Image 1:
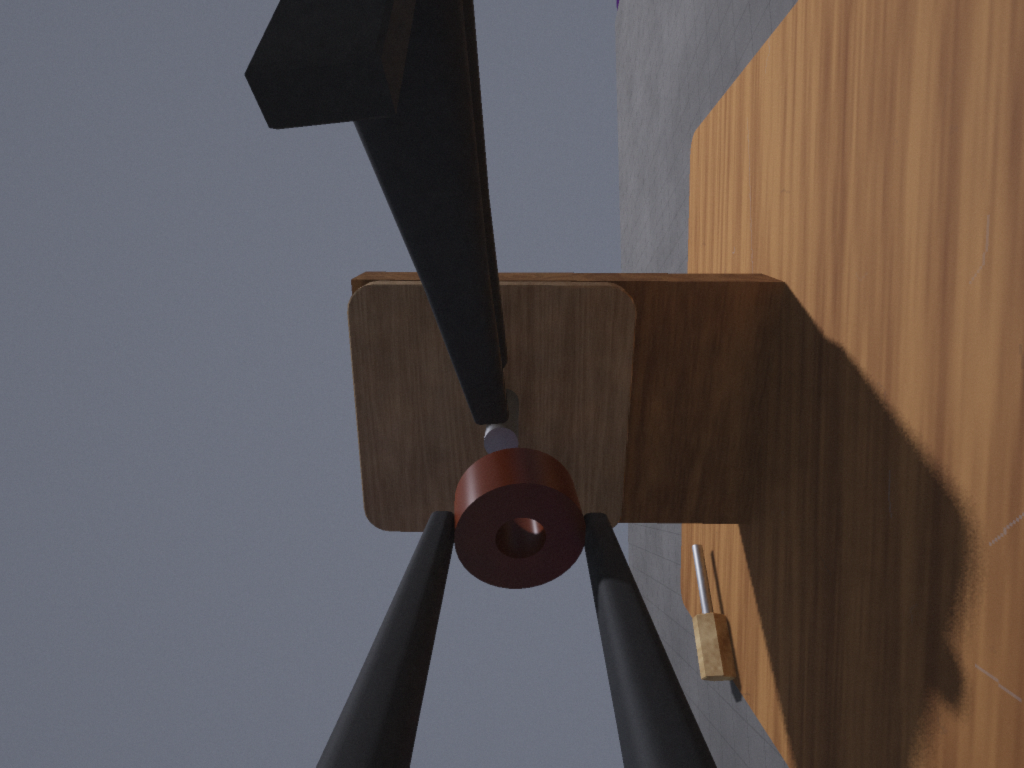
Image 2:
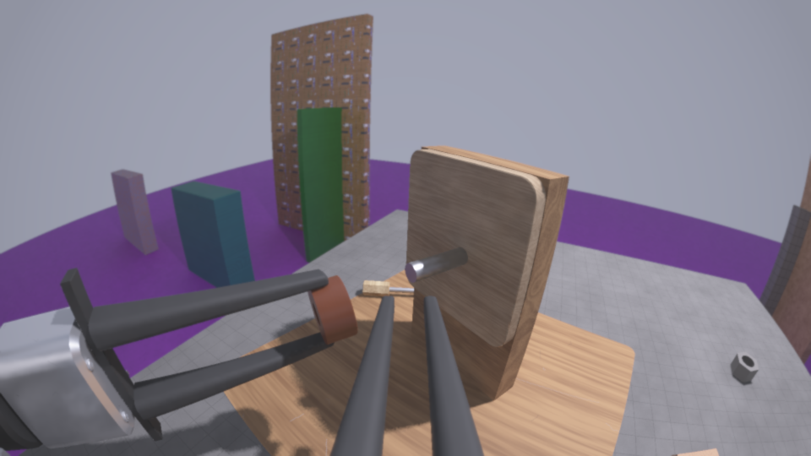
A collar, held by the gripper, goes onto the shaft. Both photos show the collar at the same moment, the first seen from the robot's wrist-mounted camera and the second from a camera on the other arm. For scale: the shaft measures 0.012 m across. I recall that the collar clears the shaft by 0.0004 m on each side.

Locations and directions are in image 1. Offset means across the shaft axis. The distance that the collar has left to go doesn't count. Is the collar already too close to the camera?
Yes
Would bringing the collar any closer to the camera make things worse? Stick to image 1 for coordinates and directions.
Yes
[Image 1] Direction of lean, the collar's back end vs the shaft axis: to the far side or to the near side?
Far side
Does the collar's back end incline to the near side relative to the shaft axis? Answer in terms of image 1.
No
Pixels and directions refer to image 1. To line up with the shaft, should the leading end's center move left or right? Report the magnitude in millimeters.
Left, 5 mm
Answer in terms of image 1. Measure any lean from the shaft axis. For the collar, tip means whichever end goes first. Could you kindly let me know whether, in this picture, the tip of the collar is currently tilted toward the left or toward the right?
The tip is tilted toward the left.
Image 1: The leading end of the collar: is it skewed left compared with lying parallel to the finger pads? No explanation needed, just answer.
Yes
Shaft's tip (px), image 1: (501, 443)
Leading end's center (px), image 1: (515, 499)
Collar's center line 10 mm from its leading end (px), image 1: (518, 521)
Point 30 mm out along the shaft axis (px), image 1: (497, 484)
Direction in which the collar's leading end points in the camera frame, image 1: [-0.08, -0.42, 0.90]
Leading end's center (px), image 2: (345, 305)
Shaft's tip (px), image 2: (410, 272)
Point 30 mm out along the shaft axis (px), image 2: (365, 287)
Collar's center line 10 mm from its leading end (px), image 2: (328, 310)
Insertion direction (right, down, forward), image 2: [0.82, -0.19, 0.54]
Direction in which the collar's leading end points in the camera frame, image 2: [0.88, -0.24, 0.41]
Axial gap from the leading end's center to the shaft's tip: 44 mm
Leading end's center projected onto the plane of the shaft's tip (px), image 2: (413, 282)
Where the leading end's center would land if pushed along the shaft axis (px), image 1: (516, 436)
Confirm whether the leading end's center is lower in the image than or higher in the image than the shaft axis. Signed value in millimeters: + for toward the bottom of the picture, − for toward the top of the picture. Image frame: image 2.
+6
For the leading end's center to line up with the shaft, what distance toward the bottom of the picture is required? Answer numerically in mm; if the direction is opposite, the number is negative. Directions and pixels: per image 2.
-6
